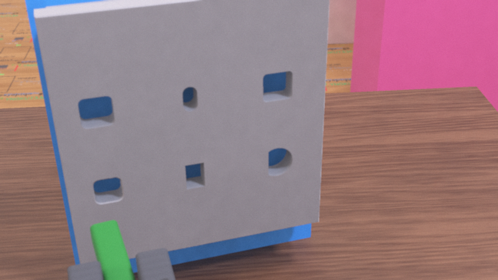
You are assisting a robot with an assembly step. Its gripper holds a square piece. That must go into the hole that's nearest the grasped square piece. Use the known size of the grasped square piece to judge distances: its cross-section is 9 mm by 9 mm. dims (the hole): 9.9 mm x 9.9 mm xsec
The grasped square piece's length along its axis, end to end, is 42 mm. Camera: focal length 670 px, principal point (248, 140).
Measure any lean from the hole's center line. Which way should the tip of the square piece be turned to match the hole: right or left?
Right

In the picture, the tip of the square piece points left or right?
left

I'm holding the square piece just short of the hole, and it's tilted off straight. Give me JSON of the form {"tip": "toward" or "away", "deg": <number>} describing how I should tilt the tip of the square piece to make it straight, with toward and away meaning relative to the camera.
{"tip": "away", "deg": 5}

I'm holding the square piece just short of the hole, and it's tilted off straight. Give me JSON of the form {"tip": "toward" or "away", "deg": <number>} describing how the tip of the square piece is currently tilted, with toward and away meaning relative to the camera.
{"tip": "toward", "deg": 5}

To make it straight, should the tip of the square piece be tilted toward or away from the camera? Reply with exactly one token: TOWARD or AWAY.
AWAY

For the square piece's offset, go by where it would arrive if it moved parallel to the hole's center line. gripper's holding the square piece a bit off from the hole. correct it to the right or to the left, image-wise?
to the right

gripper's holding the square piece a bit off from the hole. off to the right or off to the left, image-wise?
to the left
